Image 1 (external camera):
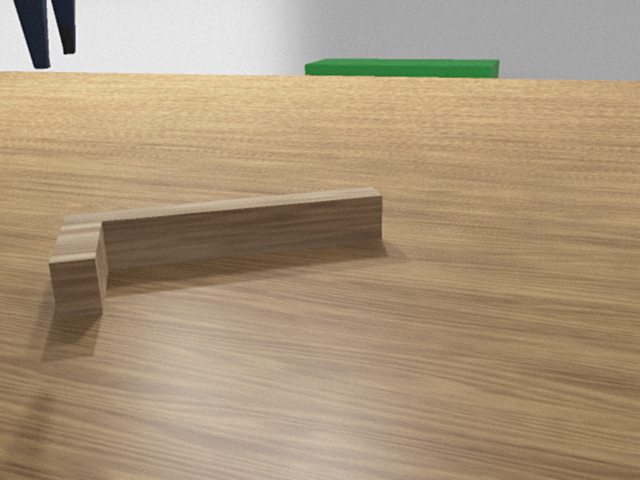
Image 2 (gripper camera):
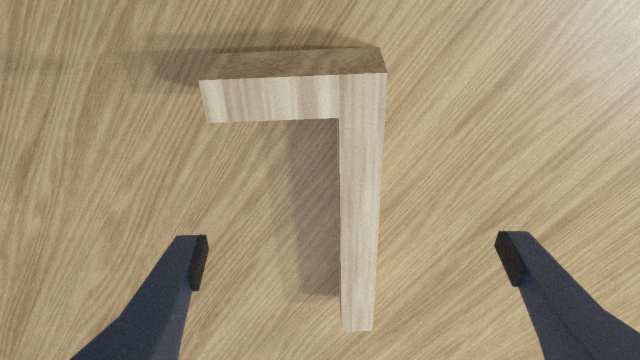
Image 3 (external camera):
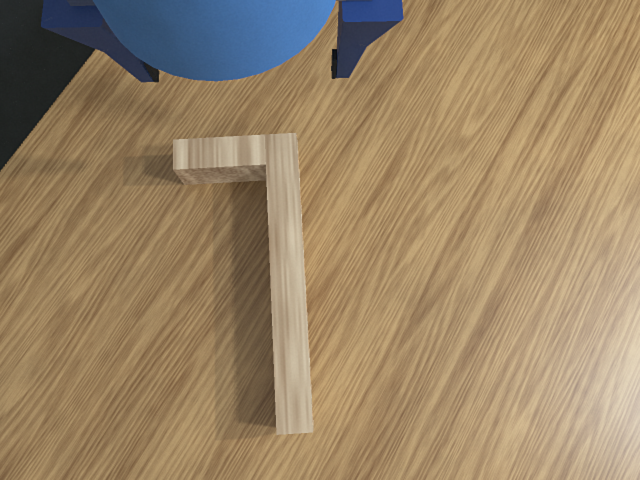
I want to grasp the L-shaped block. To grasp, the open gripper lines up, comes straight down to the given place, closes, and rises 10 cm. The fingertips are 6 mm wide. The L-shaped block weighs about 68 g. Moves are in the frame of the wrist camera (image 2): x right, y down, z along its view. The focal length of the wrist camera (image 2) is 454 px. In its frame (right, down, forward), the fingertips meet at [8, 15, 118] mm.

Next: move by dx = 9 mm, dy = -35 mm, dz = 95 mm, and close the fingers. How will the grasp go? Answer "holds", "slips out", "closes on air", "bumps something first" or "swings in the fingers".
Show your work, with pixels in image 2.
Open fingertips: [276, 138] and [435, 137]
Their height above the table: 9 mm
Way in: clear.
The fingers overlap it by 17 mm from their tips.
Width at the pads: 18 mm
Once gripped, the pads press on it head-on.
Weight: about 68 g
Center of mass: [339, 187], 28 mm horizontally from the middle of where it's gripped
The pads can hold that.
Answer: holds
